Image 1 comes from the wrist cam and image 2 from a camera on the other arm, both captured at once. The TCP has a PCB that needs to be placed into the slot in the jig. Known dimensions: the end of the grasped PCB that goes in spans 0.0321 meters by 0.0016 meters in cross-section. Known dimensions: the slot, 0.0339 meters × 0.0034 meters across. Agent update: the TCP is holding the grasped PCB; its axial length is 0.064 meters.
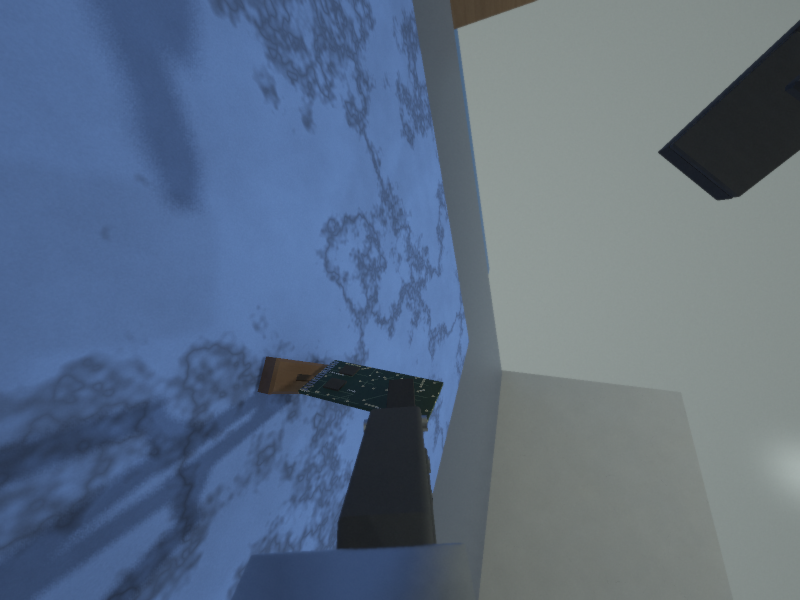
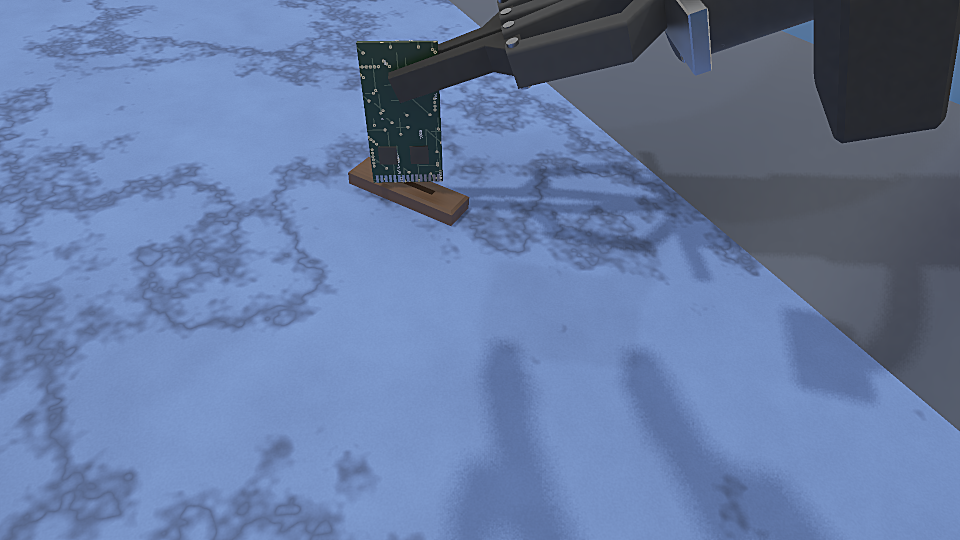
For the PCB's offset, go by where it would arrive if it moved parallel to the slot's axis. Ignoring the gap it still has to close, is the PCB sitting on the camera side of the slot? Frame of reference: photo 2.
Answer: Yes
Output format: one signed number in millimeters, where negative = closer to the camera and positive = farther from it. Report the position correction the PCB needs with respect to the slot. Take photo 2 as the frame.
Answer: 4.3
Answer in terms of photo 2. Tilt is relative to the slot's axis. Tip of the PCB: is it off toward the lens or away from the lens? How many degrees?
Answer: Toward the lens, 6°
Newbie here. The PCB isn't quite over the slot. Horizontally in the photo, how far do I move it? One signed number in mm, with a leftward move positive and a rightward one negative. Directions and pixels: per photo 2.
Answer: +2.4 mm
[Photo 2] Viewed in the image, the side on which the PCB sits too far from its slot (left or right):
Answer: Right
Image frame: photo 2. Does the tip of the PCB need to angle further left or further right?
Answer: Further left
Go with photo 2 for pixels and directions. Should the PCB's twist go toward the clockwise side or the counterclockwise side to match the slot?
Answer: clockwise
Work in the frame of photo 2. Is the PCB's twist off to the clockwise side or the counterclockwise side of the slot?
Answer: counterclockwise
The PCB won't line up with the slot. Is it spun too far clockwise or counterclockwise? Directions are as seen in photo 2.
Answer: It's spun 31° too far counterclockwise.
